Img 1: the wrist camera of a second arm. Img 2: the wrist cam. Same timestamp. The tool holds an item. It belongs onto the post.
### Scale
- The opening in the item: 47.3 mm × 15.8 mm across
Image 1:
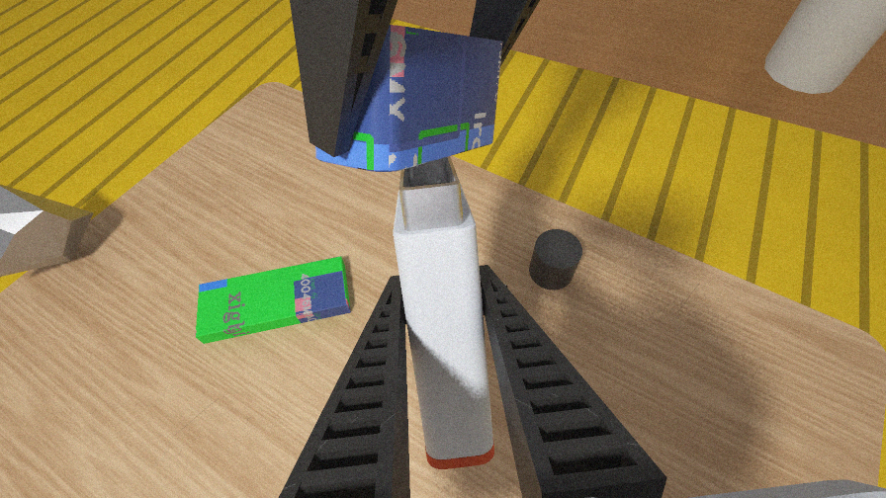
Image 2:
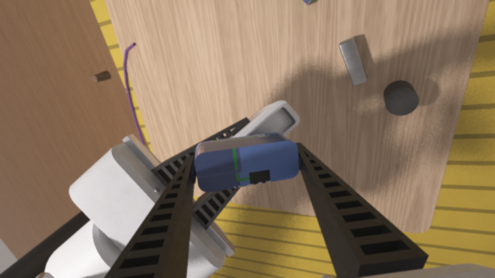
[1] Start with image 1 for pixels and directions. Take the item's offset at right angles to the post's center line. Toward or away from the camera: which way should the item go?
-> Away from the camera

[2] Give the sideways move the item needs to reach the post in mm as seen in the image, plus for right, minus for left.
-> +2.3 mm

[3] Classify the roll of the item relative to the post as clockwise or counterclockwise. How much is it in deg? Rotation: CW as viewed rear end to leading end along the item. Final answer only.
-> 33 degrees clockwise

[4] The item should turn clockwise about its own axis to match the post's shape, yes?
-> no

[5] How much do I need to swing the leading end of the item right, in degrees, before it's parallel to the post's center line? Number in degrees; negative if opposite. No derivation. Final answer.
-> 9

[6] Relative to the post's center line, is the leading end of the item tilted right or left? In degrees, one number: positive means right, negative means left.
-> -9

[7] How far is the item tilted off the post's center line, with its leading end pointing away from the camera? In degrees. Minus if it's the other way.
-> 1

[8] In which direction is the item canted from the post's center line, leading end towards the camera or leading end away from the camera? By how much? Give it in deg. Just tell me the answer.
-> 1 degree away

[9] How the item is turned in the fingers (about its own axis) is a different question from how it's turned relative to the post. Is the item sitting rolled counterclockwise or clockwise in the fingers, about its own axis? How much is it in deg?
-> 1 degree clockwise
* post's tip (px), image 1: (427, 167)
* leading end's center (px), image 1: (416, 149)
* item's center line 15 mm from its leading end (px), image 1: (418, 83)
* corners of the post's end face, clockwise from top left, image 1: (403, 155), (447, 150), (460, 184), (398, 191)
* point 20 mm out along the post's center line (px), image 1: (418, 94)
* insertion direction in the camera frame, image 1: [0.10, 0.92, 0.37]
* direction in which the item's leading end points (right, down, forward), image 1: [-0.06, 0.92, 0.38]
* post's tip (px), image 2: (265, 135)
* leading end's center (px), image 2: (241, 153)
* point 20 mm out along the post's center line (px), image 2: (270, 136)
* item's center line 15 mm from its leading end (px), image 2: (245, 160)
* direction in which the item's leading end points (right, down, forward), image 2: [-0.16, -0.20, 0.97]
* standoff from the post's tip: 8.6 mm
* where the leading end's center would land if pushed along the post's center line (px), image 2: (240, 151)
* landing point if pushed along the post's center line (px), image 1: (420, 184)
